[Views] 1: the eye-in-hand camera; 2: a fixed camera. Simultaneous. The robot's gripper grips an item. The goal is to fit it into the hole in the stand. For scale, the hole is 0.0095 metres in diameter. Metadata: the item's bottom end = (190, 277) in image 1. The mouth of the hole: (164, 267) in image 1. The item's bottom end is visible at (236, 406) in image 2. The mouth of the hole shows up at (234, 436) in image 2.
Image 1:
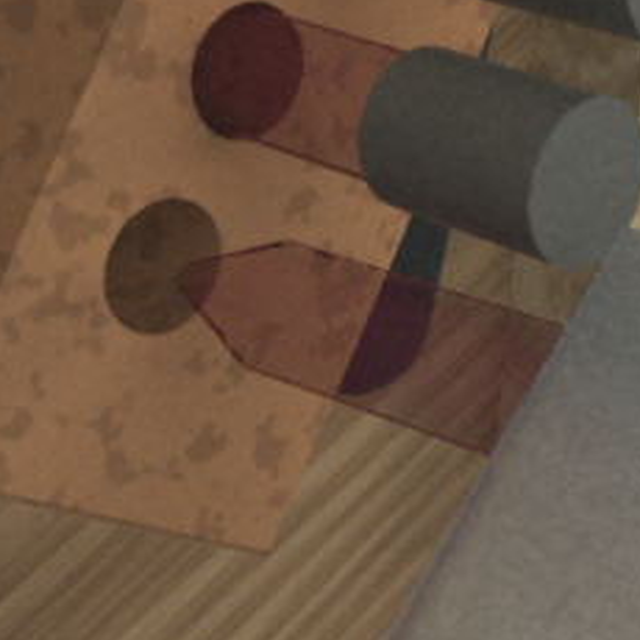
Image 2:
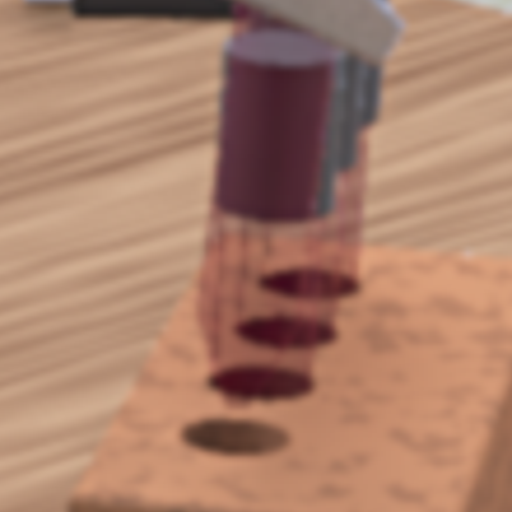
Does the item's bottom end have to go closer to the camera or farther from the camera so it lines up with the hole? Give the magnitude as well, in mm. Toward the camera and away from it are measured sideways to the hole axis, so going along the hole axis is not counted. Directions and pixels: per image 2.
0.0 mm

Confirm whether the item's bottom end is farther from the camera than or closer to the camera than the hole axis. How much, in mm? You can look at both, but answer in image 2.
0.0 mm

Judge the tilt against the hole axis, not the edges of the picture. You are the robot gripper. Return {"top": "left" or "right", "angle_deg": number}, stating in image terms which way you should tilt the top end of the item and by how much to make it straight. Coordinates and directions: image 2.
{"top": "left", "angle_deg": 4}

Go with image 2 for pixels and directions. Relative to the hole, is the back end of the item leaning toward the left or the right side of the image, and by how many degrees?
Toward the right side, 4 degrees

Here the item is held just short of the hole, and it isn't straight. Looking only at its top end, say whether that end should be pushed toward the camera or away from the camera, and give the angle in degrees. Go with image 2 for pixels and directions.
Toward the camera, 3°

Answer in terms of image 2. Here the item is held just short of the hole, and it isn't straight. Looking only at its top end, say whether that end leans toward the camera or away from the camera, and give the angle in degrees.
Away from the camera, 3°

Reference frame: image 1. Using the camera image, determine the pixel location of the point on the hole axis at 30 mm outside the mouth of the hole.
(493, 409)

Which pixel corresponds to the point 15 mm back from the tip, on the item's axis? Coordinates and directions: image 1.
(360, 335)

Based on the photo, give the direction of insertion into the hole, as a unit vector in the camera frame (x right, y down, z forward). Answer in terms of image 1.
[-0.79, -0.29, 0.55]

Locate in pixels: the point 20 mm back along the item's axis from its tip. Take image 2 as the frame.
(266, 177)

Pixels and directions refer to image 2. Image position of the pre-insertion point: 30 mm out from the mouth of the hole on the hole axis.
(257, 94)

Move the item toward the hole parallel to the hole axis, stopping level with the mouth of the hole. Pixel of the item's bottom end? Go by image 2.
(234, 436)

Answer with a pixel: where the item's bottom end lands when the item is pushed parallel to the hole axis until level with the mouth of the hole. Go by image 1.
(164, 266)
